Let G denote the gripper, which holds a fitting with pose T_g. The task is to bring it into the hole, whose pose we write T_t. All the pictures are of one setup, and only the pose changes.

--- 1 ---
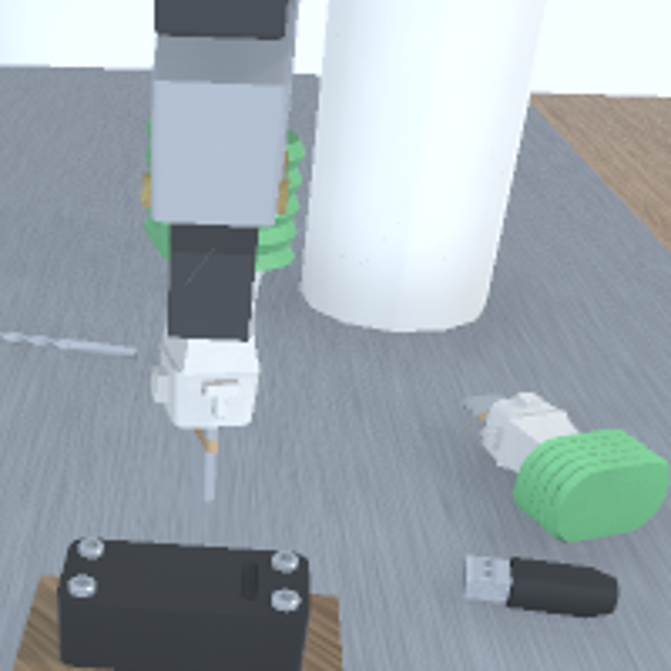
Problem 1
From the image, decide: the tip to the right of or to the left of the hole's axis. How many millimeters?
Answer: left, 12 mm
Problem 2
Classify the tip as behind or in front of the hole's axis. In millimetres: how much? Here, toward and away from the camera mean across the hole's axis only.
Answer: in front, 4 mm
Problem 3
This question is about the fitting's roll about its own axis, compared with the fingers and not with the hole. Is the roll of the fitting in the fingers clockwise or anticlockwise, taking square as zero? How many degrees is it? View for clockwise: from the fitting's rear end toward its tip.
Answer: anticlockwise, 15.8°
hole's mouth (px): x=249, y=580

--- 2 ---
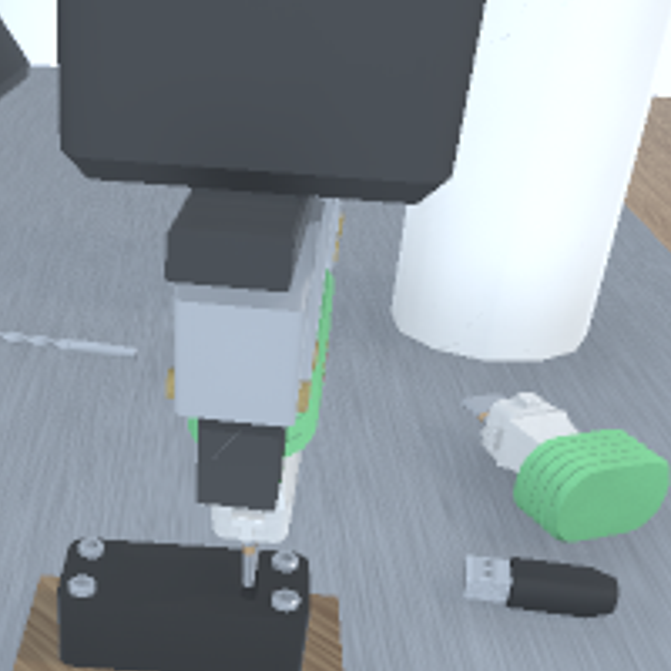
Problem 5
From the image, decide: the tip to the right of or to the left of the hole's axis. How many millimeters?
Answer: 0 mm
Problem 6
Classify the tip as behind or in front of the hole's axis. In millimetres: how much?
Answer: 0 mm
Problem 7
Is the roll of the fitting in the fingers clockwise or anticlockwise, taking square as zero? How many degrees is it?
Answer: clockwise, 0.2°
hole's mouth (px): x=249, y=580

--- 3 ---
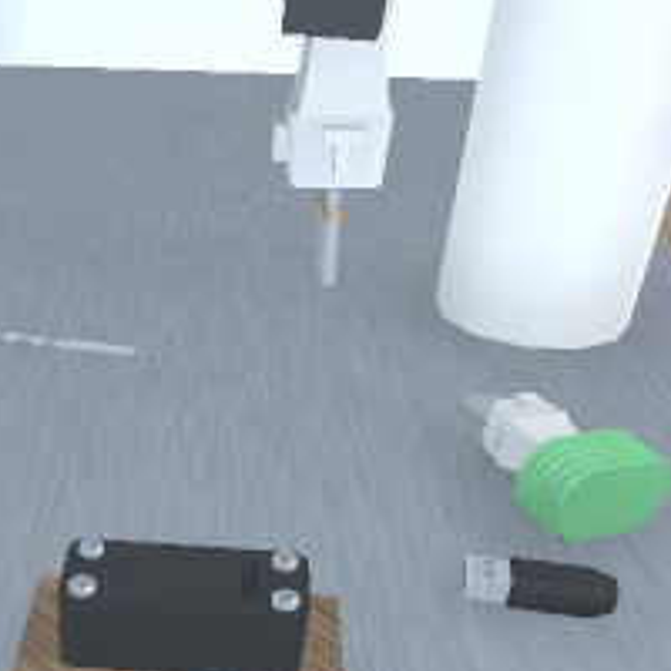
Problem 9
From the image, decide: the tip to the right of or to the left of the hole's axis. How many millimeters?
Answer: right, 8 mm
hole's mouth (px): x=249, y=580
